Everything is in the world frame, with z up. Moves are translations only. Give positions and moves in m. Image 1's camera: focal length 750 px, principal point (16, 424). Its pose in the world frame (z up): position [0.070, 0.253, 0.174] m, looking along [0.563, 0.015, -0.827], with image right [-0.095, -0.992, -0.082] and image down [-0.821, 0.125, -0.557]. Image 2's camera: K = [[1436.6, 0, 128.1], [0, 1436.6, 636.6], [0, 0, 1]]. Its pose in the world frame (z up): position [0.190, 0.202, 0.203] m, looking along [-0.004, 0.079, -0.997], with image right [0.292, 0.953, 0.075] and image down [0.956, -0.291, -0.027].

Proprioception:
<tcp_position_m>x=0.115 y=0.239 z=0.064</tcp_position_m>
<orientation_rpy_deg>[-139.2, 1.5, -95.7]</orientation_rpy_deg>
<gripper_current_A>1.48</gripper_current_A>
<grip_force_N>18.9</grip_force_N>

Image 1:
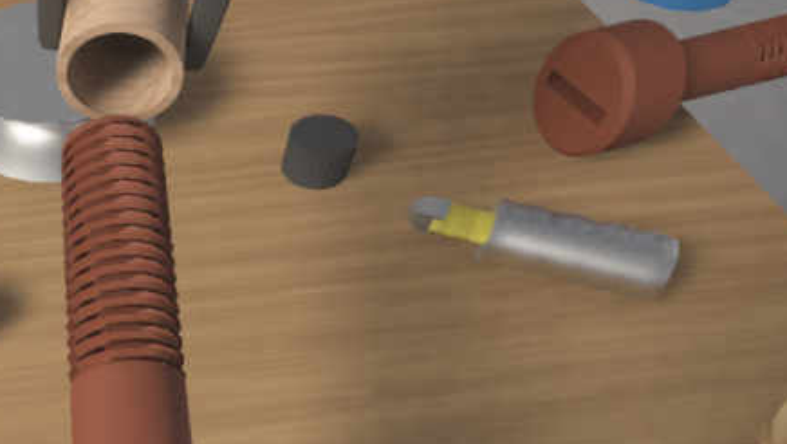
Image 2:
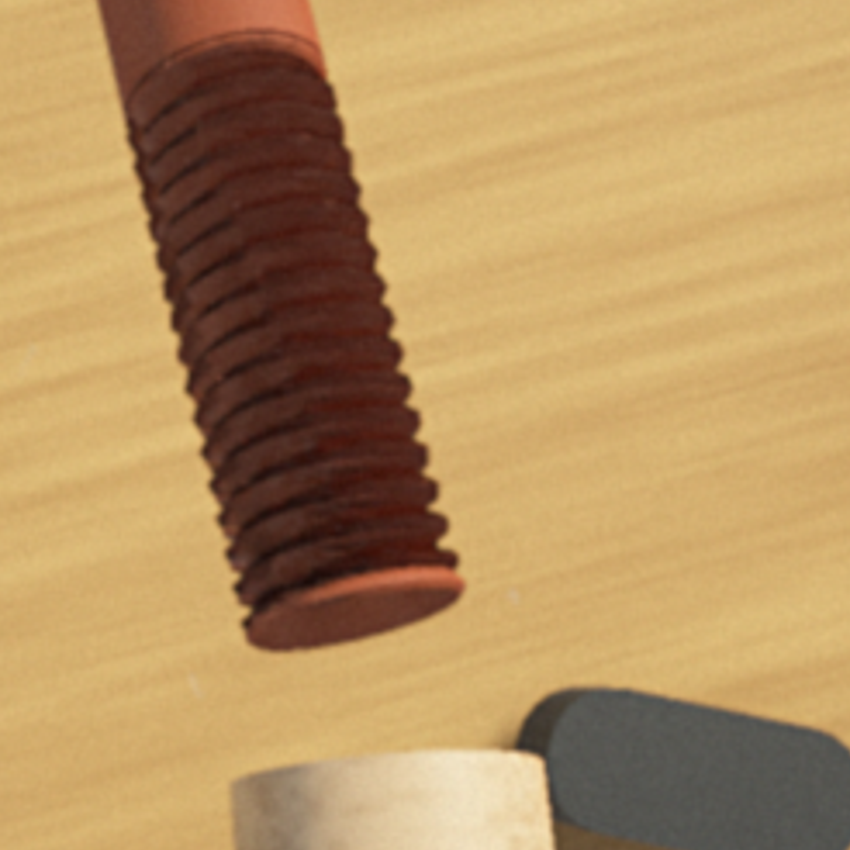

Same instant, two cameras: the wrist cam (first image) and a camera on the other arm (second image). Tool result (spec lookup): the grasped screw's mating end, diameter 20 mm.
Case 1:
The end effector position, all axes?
x=0.115 y=0.239 z=0.064
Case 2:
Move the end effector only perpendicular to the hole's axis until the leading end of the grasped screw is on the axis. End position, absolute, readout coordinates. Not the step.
x=0.114 y=0.239 z=0.068
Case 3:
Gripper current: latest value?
1.48 A
